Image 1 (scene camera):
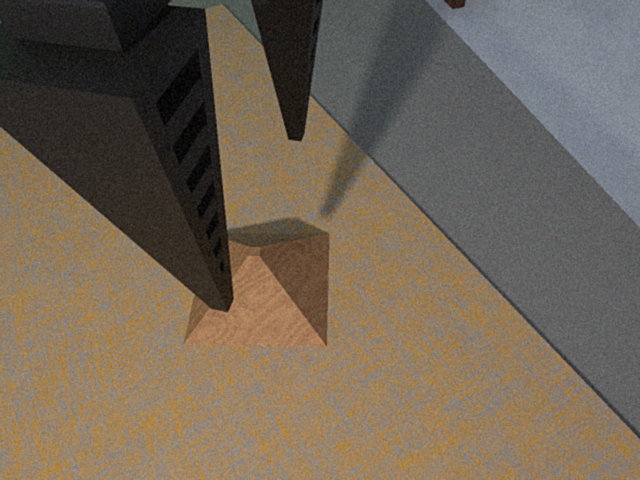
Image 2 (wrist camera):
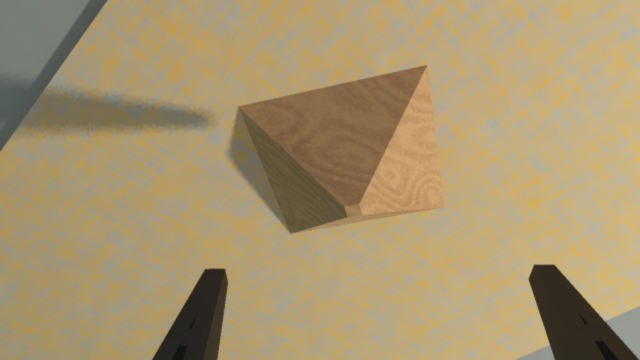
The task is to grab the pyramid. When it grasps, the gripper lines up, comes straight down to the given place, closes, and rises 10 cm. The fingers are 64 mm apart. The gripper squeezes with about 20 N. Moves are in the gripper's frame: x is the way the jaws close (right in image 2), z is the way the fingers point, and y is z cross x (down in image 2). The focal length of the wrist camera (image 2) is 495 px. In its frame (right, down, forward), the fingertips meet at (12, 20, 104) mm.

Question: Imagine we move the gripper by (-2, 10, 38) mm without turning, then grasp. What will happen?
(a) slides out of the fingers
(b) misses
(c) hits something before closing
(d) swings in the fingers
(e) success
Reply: a

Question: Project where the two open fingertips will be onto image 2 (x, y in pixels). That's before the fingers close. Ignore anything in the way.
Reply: (245, 192) and (472, 189)

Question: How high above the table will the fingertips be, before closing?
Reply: 13 mm

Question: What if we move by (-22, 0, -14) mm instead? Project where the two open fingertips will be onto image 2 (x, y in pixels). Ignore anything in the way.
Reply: (100, 332) and (436, 329)
